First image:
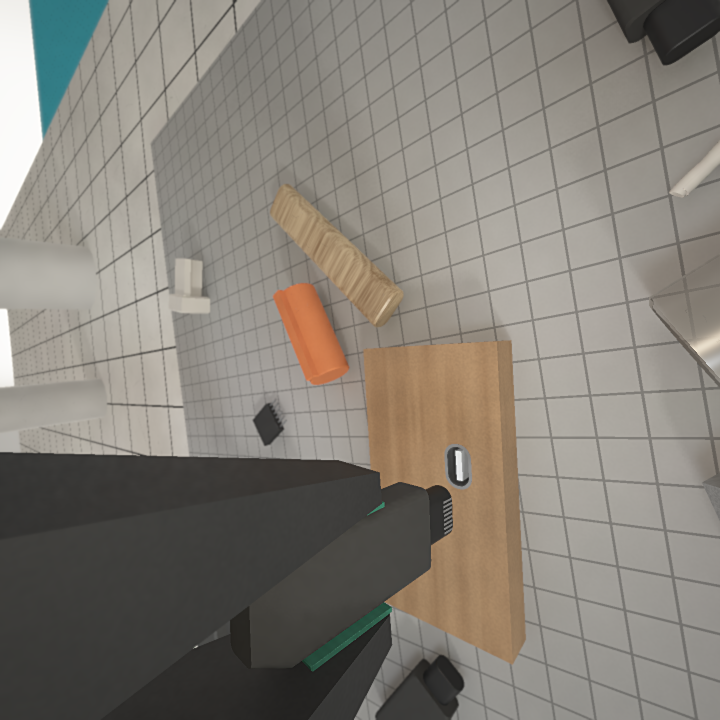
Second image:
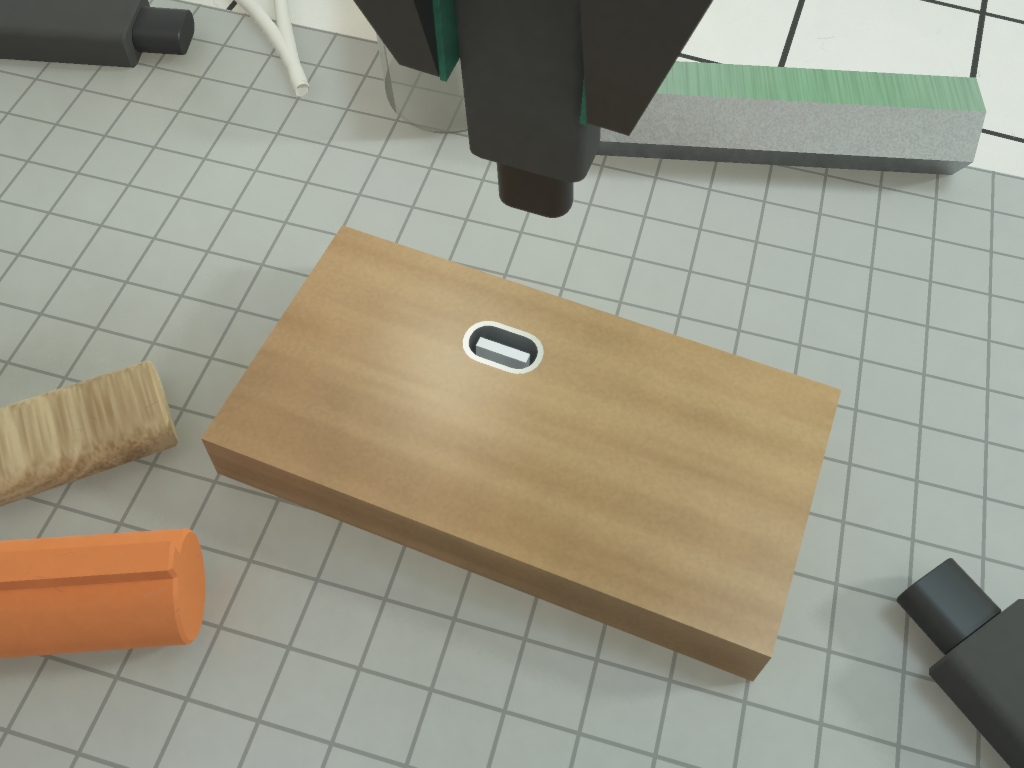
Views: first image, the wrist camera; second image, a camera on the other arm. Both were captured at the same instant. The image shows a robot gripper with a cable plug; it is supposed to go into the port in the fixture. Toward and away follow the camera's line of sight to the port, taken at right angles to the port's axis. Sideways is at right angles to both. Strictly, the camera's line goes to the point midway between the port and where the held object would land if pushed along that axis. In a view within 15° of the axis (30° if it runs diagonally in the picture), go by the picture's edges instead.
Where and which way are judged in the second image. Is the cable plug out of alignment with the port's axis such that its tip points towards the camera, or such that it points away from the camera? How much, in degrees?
away, 3.3 deg

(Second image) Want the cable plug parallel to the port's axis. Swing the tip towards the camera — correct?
yes

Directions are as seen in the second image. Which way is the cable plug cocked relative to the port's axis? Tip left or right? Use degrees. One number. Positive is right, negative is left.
3.5

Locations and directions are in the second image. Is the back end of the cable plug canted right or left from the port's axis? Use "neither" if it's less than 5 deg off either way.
neither

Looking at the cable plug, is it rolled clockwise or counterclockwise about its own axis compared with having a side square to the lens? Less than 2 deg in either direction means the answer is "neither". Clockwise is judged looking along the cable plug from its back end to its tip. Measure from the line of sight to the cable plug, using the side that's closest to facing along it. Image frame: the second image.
clockwise

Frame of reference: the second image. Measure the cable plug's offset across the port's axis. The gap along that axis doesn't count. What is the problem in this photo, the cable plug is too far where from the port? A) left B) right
B

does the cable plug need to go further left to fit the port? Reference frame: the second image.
yes

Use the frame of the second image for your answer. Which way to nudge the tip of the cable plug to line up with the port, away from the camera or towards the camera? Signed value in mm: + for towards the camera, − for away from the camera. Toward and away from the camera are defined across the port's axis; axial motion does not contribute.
8.7
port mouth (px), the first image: (457, 466)
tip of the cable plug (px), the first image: (441, 509)
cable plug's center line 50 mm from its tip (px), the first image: (252, 611)
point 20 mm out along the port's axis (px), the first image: (424, 486)
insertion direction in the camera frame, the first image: [0.65, -0.07, 0.76]
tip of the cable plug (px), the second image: (535, 197)
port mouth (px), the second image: (503, 347)
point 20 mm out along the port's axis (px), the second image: (505, 273)
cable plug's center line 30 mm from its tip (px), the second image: (531, 44)
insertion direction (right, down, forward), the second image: [-0.03, 0.54, 0.84]
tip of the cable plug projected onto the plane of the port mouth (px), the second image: (528, 308)
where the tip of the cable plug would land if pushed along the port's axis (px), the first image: (488, 475)
